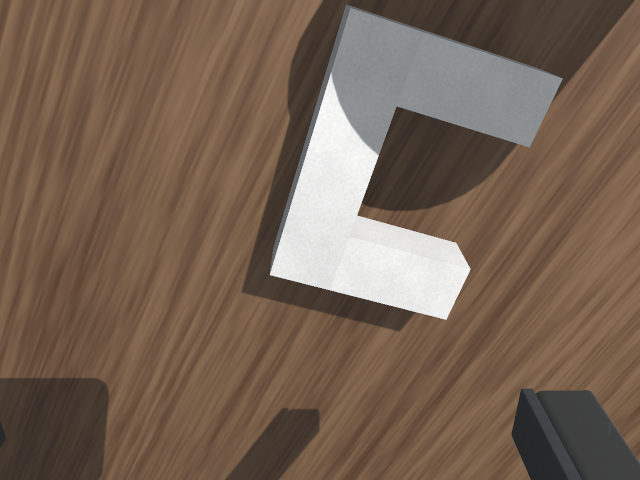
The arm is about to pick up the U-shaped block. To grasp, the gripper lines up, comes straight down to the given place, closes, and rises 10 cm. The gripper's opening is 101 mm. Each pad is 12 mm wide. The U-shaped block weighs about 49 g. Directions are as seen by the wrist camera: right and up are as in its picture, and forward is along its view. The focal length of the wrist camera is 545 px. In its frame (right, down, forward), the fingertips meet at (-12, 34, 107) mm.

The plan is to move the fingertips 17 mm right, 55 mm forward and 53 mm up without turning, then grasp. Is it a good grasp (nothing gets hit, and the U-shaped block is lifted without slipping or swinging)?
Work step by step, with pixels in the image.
Open fingertips: (167, 174) and (507, 174)
Their height above the table: 9 mm
Way in: clear.
The fingers overlap it by 10 mm from their tips.
Width at the pads: 22 mm
Once gripped, the pads press on it about 5° from head-on.
Weight: about 49 g
Center of mass: (384, 169), 16 mm horizontally from the middle of where it's gripped
The pads can hold that.
Answer: Yes.

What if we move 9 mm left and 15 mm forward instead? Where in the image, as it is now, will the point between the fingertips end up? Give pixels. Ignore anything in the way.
(226, 391)

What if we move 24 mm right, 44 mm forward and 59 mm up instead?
(364, 151)
